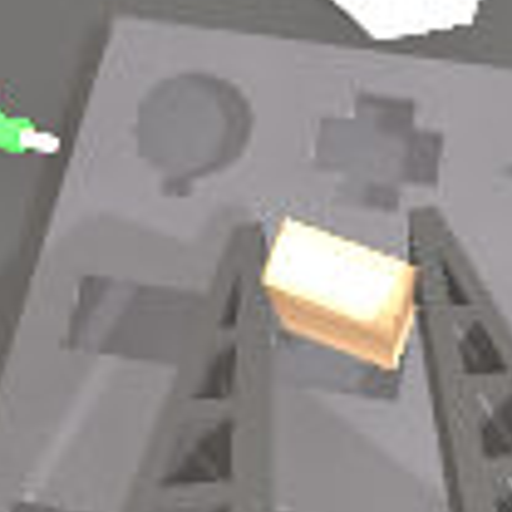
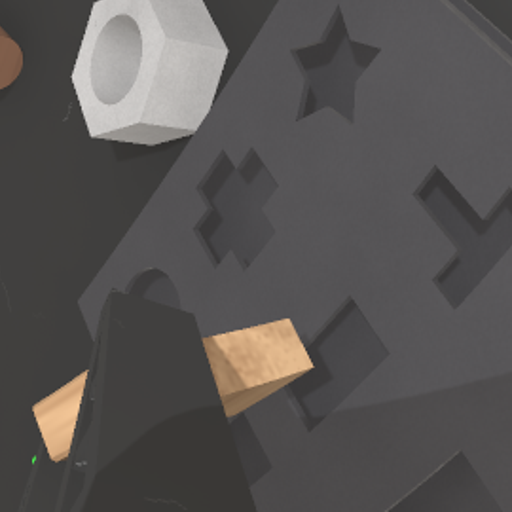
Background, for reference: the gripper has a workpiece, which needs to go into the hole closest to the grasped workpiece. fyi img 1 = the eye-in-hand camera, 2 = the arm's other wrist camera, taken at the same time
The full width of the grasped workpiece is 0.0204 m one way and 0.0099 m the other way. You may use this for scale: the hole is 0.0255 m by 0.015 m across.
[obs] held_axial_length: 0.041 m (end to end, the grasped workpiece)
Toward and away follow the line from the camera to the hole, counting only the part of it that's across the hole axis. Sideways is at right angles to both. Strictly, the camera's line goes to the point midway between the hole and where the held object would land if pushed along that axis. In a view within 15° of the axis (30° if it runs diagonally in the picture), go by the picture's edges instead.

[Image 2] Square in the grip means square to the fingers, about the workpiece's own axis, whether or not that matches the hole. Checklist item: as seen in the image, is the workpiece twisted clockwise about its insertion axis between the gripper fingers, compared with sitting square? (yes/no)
Yes

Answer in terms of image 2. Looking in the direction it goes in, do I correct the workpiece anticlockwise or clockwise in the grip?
anticlockwise

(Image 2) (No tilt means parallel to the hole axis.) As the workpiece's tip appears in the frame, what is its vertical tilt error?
Tip tilted up

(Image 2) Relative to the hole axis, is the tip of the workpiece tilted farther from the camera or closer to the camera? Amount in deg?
Farther, 6°

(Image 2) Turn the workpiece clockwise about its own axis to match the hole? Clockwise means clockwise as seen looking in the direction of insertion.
No

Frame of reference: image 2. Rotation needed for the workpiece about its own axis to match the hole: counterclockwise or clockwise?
Counterclockwise

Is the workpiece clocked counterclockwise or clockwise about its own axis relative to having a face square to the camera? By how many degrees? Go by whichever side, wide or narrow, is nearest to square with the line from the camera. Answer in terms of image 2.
Counterclockwise, 13°

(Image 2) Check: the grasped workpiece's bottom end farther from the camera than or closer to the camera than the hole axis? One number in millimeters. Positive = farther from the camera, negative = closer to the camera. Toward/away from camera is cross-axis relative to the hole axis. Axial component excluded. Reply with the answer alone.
-3

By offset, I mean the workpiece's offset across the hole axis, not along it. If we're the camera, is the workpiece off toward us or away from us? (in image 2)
toward us
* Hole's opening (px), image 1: x=338, y=353
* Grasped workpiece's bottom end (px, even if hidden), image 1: x=349, y=323
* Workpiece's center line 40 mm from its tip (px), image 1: x=339, y=276
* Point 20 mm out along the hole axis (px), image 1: x=334, y=318
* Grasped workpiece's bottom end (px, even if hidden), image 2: x=264, y=367
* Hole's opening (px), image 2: x=329, y=365
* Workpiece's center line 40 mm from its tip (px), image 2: x=83, y=412
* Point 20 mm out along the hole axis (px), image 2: x=252, y=375
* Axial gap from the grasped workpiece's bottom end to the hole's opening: 19 mm
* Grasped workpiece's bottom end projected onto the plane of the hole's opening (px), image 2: x=339, y=358
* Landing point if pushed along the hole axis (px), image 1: x=352, y=357
